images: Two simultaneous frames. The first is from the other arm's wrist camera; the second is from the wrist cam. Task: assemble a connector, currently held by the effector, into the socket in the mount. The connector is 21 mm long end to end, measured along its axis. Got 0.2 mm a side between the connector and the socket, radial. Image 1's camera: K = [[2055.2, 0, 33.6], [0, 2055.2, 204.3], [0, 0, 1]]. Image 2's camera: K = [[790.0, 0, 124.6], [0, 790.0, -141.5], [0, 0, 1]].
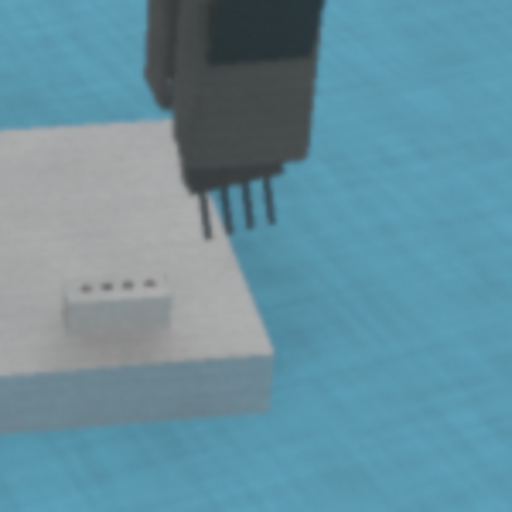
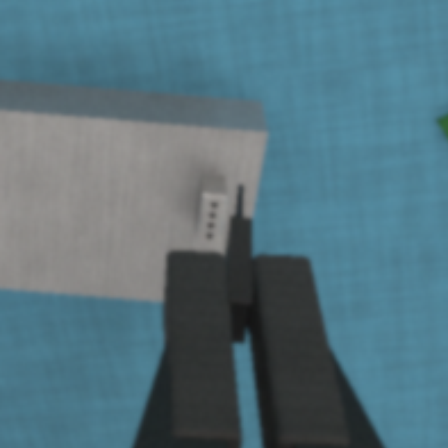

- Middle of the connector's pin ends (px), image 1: (240, 230)
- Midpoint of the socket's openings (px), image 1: (117, 285)
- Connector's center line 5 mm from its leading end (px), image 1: (235, 192)
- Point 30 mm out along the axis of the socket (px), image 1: (127, 61)
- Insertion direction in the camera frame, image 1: [-0.01, 0.84, 0.54]
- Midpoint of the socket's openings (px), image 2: (211, 221)
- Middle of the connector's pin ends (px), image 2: (238, 200)
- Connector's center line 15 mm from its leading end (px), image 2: (237, 286)
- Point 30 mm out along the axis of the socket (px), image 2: (225, 379)
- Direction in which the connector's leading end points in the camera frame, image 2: [0.14, -0.51, 0.85]
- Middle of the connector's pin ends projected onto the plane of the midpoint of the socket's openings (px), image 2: (234, 165)
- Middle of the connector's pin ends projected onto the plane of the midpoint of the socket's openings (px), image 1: (235, 288)
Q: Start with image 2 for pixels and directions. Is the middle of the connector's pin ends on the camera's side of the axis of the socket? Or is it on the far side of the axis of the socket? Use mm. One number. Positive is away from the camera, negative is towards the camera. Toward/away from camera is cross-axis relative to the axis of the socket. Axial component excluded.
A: -12.9
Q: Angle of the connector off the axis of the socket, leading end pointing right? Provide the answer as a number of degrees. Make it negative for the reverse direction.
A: +7
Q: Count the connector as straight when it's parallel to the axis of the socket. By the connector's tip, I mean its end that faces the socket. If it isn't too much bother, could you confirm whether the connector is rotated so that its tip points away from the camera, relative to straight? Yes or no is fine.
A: No
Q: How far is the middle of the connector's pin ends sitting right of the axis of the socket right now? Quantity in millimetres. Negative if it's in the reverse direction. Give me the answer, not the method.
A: +5.2
